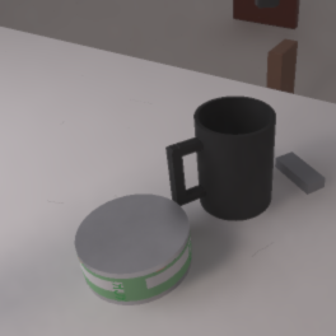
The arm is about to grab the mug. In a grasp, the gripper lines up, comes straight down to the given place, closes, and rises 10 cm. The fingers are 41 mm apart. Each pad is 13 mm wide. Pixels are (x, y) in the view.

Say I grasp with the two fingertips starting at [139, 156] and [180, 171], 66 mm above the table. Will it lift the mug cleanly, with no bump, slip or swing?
No
